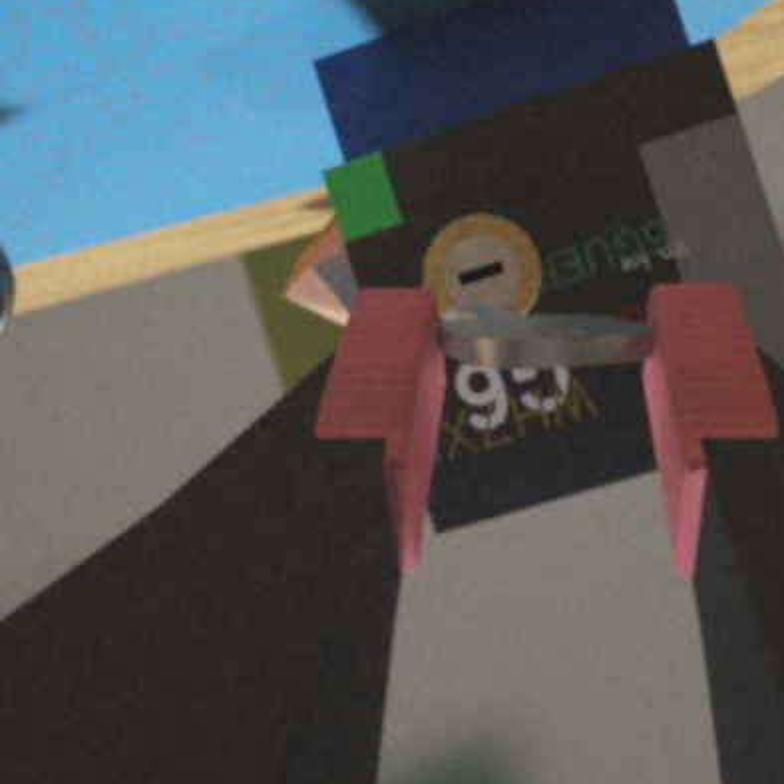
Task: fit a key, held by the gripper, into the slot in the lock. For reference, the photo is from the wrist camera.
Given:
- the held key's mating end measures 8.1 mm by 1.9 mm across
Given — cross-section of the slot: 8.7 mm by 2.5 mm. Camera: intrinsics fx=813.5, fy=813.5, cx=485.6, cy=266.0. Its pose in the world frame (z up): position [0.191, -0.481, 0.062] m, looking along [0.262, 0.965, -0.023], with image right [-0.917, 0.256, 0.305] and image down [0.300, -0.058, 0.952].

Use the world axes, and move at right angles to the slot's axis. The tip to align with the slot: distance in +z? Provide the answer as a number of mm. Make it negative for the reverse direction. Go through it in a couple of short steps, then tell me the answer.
Move right ≈ 0.9 mm, along [-0.94, 0.16, 0.31]
Move down in the image ≈ -5.4 mm, along [0.30, -0.05, 0.95]
z: 0.9 × 0.31 + -5.4 × 0.95 = -4.9 mm
So: -4.9
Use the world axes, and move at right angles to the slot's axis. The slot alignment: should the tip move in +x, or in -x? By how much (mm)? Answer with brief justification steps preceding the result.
Move right ≈ 0.9 mm, along [-0.94, 0.16, 0.31]
Move down in the image ≈ -5.4 mm, along [0.30, -0.05, 0.95]
x: 0.9 × -0.94 + -5.4 × 0.3 = -2.5 mm
So: -x, 2.5 mm
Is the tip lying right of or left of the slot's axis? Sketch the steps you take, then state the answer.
Tip at x=457, y=311, slot at x=481, y=273
Gap along the axis ≈ 25.8 mm
Pushed straight in, it lands at x=476, y=302
Its miss has a component of 4.9 px left
Scale that way ≈ 5.39 px/mm
Offset = 4.9 / 5.39 = 0.9 mm
So: left
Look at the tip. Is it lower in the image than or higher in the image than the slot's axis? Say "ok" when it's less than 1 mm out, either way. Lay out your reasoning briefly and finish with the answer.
Tip at x=457, y=311, slot at x=481, y=273
Gap along the axis ≈ 25.8 mm
Pushed straight in, it lands at x=476, y=302
Its miss has a component of 29.4 px down in the image
Scale that way ≈ 5.42 px/mm
Offset = 29.4 / 5.42 = 5.4 mm
So: lower
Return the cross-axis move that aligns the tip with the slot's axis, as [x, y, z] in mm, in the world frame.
[-2.5, 0.4, -4.9]
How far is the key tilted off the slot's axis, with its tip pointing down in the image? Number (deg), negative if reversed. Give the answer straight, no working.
-2
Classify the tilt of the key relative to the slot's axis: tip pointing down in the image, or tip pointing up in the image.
up
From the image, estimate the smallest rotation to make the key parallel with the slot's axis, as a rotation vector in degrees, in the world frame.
[9, -2, 23]
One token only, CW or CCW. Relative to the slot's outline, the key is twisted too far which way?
CW
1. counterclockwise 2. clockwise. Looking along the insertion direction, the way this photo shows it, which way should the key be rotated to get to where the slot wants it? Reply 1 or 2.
1
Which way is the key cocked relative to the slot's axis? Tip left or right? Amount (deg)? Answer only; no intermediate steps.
left, 25°
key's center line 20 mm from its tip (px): x=502, y=325
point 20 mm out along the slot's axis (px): x=467, y=275
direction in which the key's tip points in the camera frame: [-0.33, -0.04, 0.94]
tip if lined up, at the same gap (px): x=463, y=276
